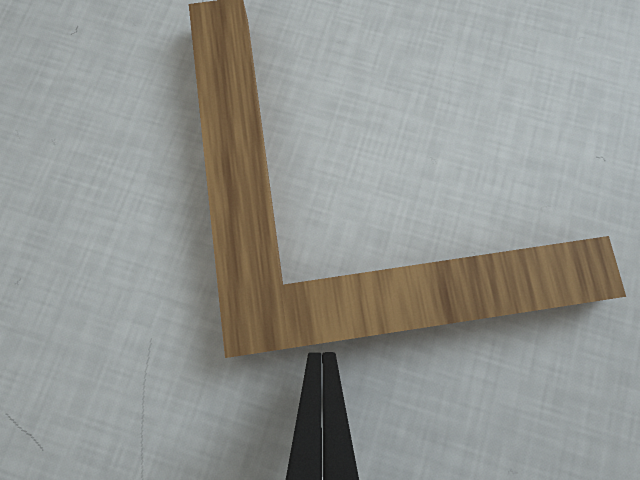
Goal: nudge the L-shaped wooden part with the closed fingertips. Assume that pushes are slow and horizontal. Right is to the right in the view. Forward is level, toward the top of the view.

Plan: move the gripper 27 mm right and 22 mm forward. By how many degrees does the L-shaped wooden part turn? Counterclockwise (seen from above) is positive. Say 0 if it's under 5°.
13
